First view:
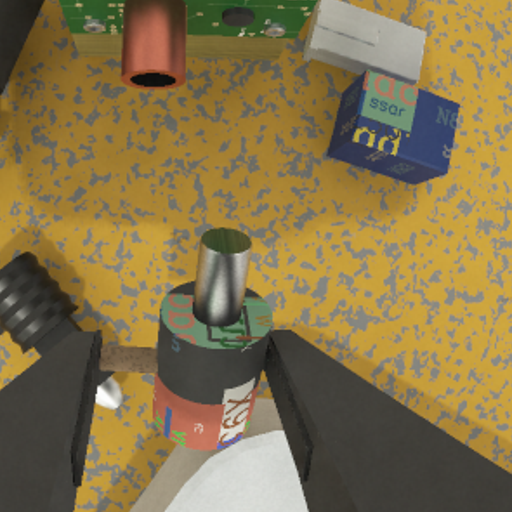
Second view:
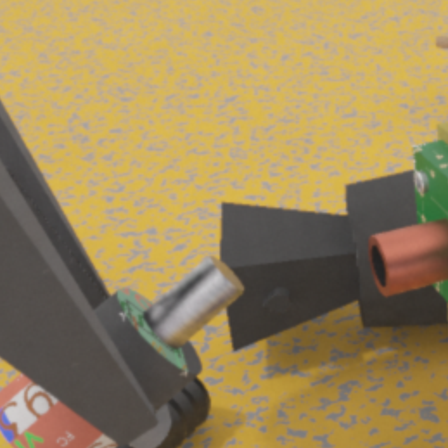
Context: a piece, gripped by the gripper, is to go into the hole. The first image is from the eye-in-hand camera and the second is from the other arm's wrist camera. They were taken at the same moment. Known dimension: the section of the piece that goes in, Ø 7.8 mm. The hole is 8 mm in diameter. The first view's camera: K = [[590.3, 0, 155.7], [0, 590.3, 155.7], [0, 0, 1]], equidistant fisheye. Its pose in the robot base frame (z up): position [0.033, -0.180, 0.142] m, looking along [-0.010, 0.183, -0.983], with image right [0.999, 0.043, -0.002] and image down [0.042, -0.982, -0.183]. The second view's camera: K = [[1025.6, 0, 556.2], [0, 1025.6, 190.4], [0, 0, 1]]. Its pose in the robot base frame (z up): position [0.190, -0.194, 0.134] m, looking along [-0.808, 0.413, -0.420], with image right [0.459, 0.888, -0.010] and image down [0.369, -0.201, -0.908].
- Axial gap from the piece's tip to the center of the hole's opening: 28 mm
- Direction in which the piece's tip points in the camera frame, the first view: [0.05, -0.92, -0.39]
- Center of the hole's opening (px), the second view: (378, 266)
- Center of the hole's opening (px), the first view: (153, 80)
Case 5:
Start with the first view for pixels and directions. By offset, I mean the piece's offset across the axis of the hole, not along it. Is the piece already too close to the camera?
Yes
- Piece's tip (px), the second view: (227, 273)
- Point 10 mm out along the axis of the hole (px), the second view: (325, 279)
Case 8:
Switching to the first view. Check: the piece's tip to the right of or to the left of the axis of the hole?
Right
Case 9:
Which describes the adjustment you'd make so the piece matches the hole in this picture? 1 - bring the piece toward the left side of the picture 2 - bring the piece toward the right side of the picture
1
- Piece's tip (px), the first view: (226, 240)
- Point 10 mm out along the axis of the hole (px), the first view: (152, 136)
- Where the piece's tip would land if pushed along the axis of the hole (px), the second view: (396, 232)
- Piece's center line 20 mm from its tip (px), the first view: (212, 343)
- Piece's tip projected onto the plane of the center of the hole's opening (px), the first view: (225, 58)
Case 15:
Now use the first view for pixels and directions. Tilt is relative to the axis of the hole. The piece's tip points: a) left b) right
b
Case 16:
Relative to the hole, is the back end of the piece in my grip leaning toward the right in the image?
No
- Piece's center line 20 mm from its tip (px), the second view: (126, 360)
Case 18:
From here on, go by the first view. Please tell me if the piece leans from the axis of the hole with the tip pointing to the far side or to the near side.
Near side
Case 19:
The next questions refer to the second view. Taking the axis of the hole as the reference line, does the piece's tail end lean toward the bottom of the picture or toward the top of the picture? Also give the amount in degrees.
28° down
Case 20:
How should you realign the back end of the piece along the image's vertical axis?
Tilt it up
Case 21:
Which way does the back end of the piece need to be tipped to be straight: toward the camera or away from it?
The back end needs to be tipped toward the camera.
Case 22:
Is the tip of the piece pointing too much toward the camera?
Yes
